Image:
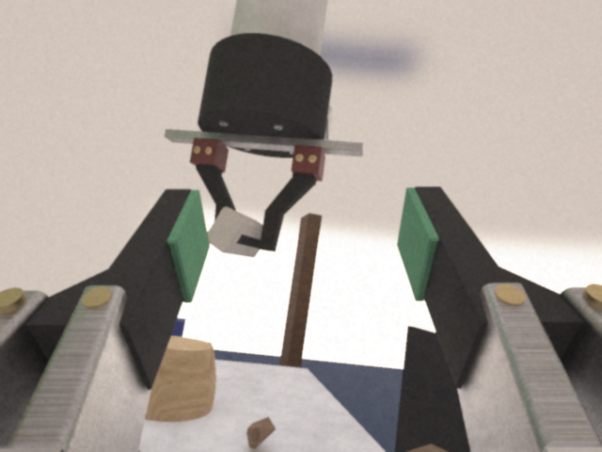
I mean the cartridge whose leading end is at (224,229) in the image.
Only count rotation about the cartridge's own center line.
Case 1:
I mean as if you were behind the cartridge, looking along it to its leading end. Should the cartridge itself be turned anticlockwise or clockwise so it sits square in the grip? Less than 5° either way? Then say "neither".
Clockwise

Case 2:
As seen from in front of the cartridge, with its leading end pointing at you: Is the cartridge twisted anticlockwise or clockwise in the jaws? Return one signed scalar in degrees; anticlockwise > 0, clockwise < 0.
-26
